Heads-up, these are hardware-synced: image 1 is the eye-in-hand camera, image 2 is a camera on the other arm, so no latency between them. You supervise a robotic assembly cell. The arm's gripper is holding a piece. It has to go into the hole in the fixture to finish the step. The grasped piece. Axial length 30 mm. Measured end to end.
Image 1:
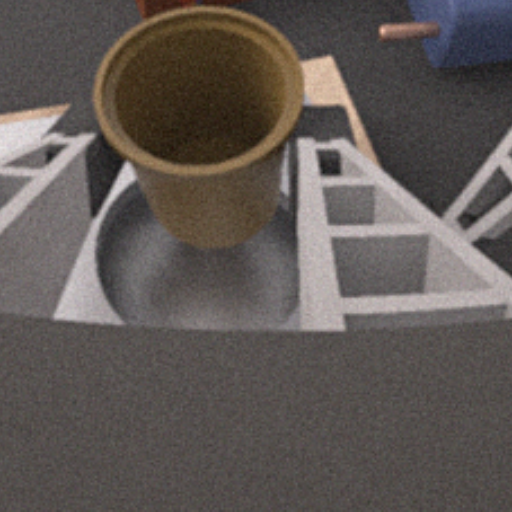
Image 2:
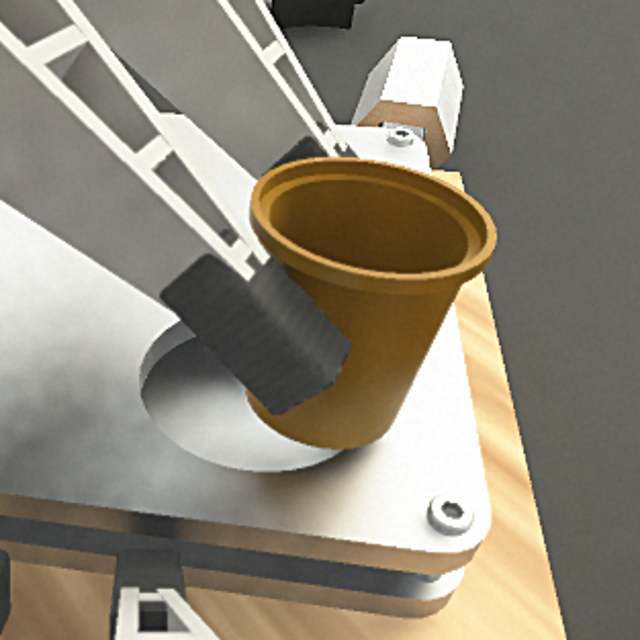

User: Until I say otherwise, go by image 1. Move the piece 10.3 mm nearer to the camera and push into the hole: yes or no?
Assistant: No. Swing the piece's upper end 5° to the right, pivoting on its lower end. Then make that move, and push it straight in.
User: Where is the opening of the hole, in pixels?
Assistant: (203, 251)
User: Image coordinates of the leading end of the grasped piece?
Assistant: (214, 189)
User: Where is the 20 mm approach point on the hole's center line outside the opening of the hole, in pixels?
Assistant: (201, 198)
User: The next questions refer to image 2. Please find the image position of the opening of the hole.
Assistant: (255, 379)
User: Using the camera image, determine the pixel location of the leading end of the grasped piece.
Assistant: (320, 394)
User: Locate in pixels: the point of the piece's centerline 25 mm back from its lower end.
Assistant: (361, 246)
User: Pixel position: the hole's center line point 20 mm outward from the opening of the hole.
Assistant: (268, 275)
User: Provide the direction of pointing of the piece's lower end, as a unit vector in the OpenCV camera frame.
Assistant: [-0.05, 0.74, 0.67]
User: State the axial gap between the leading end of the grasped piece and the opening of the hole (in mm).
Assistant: 2.7 mm
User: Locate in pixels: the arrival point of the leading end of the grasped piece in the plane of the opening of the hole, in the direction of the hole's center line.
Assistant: (317, 406)
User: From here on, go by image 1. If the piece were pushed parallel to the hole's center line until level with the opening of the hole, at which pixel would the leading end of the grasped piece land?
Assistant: (214, 196)
